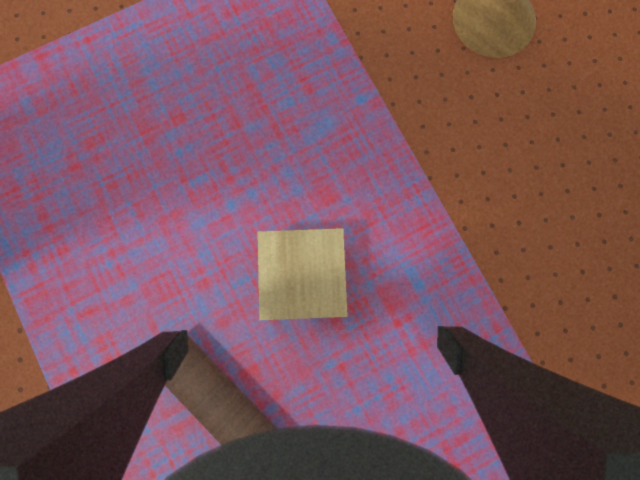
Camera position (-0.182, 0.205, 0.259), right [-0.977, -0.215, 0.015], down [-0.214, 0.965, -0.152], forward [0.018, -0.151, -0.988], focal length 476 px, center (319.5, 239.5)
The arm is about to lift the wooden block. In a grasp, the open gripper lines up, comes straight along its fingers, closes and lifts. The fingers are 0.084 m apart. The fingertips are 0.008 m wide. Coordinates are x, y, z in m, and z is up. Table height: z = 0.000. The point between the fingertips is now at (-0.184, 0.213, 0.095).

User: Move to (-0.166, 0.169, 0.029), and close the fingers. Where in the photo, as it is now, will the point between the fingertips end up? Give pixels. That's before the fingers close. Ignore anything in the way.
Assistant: (297, 233)

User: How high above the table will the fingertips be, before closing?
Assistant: 0.029 m

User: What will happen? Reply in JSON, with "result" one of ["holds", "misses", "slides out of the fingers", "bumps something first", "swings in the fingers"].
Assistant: {"result": "holds"}
